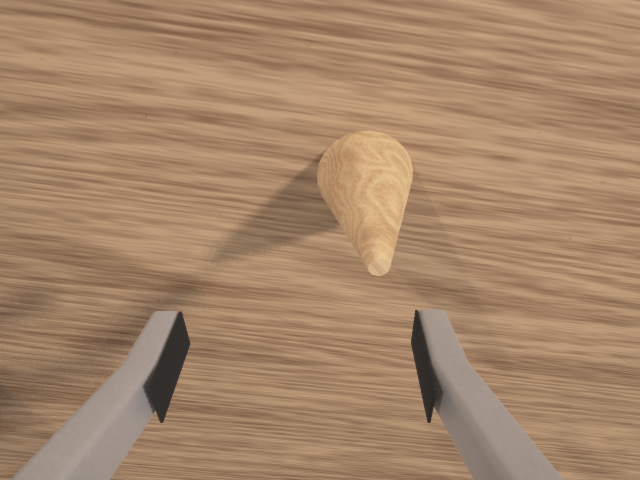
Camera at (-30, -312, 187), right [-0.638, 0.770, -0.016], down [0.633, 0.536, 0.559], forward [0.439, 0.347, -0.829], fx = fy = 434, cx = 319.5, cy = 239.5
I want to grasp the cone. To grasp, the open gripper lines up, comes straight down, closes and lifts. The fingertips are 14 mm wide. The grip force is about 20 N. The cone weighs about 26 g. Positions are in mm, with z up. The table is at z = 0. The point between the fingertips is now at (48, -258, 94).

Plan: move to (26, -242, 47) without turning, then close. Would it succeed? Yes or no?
Yes
